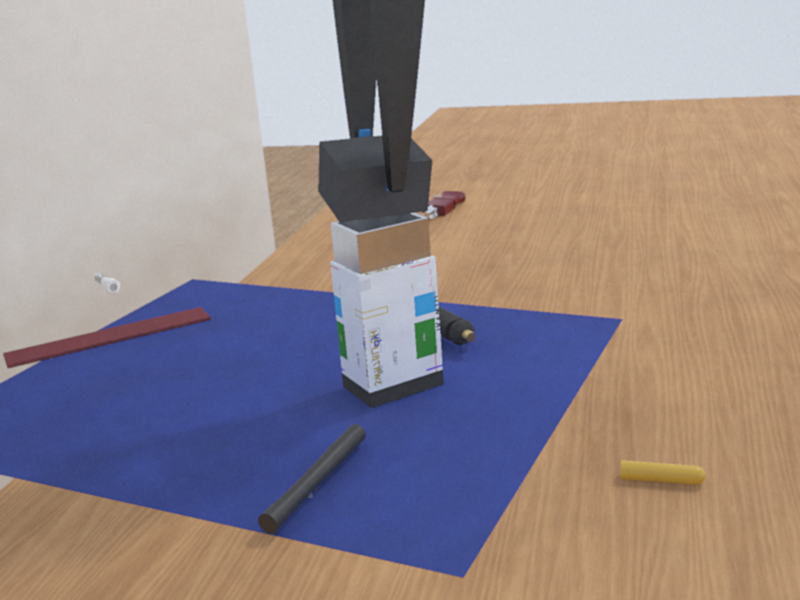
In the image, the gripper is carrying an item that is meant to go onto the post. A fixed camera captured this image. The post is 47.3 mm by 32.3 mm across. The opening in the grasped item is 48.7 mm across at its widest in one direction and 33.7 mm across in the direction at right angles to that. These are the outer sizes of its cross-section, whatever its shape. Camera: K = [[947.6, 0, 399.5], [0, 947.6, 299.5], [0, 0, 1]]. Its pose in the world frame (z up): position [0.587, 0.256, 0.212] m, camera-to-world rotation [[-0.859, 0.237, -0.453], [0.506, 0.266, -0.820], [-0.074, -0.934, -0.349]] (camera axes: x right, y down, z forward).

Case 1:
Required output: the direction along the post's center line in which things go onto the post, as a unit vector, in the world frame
[0.00, 0.00, -1.00]

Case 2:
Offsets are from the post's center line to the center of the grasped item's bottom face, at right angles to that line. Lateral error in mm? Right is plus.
-3.0 mm

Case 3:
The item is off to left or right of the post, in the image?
Left

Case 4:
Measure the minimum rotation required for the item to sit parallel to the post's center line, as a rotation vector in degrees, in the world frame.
[15, 1, 0]

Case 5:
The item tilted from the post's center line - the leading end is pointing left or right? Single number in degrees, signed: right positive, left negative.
-7

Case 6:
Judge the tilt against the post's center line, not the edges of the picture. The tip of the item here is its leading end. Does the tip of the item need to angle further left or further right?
Further right

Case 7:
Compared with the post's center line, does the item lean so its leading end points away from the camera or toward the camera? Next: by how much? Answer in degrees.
Away, 13 deg

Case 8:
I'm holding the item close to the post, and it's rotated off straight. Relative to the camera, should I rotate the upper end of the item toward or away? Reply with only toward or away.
away

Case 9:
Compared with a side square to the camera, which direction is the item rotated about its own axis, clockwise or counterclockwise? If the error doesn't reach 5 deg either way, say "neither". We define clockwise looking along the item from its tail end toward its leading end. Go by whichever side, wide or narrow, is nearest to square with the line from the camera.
Counterclockwise

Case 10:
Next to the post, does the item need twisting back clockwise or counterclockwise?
counterclockwise

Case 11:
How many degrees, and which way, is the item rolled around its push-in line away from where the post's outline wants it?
9° clockwise.

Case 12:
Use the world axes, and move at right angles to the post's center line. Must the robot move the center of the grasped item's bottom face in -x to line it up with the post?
Yes

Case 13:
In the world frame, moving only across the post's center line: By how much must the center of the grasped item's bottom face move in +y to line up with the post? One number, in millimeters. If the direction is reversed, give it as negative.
+1.2

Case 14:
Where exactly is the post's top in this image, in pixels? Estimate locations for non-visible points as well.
(379, 220)

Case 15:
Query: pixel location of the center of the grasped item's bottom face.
(372, 201)

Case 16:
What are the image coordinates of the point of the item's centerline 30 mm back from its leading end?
(375, 153)

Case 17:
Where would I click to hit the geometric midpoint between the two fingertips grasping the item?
(378, 182)

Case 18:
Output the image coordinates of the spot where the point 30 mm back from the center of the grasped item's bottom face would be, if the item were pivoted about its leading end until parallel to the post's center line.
(367, 150)

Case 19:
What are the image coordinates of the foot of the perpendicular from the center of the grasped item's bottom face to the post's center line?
(377, 201)

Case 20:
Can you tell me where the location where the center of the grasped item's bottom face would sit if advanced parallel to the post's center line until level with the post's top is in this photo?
(374, 221)
